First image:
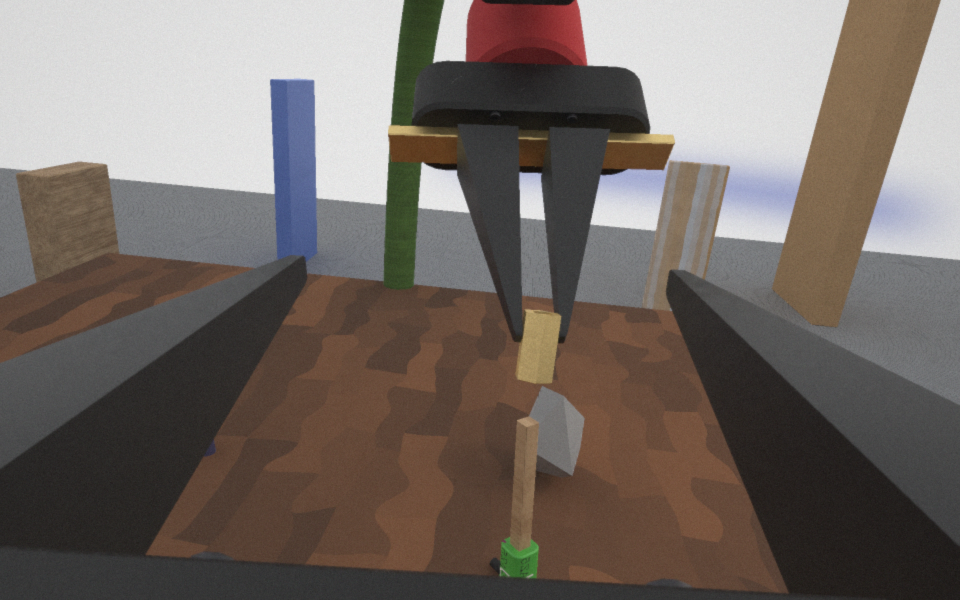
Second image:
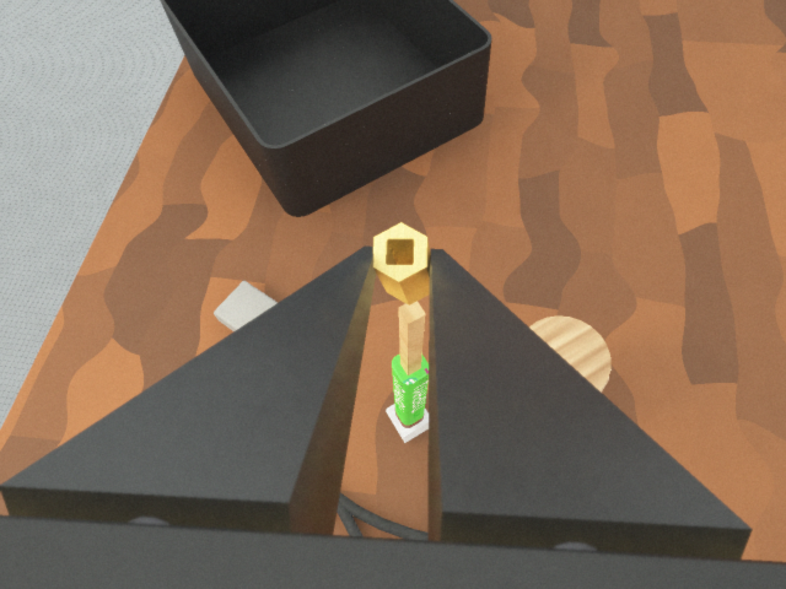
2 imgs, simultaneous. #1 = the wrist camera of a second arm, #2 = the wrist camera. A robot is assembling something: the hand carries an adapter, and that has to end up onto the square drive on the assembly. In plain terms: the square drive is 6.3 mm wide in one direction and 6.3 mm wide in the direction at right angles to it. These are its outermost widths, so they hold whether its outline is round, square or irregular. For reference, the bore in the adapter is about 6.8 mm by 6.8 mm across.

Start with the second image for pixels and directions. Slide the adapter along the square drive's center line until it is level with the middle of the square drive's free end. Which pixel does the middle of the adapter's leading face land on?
[409, 305]
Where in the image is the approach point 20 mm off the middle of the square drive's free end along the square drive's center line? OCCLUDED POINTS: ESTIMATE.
[412, 283]
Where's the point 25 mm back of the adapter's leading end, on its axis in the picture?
[400, 252]
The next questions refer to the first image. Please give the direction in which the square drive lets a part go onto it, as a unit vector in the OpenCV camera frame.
[-0.03, 0.96, 0.29]
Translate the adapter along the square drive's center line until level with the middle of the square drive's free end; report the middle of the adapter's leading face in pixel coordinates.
[530, 423]
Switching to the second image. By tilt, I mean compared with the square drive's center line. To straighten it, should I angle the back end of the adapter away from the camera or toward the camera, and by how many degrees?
Away from the camera, 10 degrees
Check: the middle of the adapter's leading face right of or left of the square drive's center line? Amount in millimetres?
left, 1 mm
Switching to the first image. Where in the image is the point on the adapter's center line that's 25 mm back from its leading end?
[542, 314]
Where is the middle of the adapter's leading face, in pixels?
[533, 379]
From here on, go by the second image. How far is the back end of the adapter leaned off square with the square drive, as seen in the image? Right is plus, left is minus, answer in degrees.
-6°
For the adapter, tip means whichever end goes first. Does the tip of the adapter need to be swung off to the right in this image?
No.
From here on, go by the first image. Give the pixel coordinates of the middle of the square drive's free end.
[528, 421]
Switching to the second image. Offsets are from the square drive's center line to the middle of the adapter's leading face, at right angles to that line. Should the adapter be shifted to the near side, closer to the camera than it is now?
Yes
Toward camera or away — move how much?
2 mm toward the camera.
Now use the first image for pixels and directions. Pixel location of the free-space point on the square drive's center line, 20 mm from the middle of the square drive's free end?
[531, 374]
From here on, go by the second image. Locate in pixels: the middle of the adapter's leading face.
[410, 280]
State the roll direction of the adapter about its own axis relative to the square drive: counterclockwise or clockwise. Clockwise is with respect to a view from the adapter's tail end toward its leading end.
clockwise
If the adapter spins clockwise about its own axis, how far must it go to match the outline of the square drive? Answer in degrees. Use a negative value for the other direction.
-34
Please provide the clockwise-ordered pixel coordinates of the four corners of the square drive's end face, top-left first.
[397, 307], [415, 298], [425, 314], [408, 324]
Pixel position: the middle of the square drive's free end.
[411, 311]
